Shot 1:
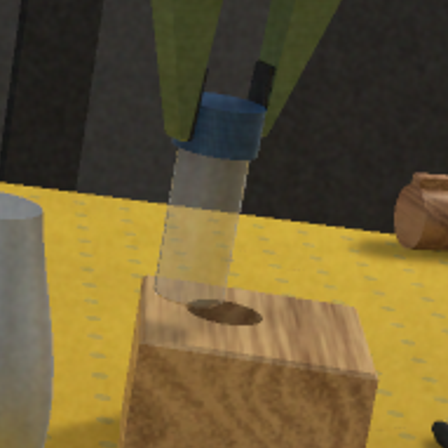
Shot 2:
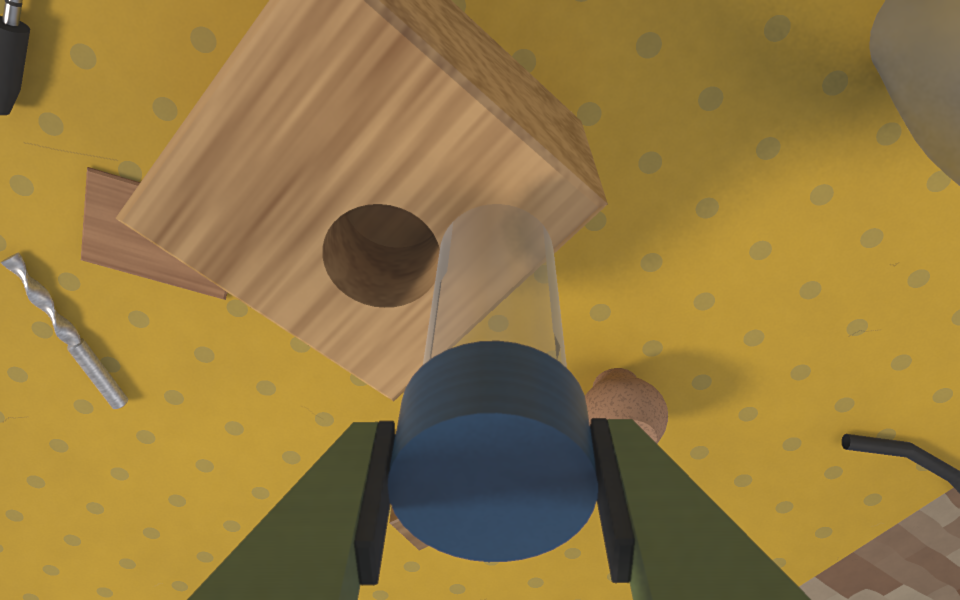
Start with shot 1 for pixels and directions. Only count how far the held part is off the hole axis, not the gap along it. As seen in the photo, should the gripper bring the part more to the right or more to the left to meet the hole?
It should bring it more to the right.
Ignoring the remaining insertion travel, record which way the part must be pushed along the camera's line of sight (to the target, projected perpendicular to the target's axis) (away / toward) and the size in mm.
Away, 21.7 mm
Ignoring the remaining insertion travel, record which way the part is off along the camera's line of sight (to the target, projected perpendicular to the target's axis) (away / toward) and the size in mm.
Toward, 21.7 mm
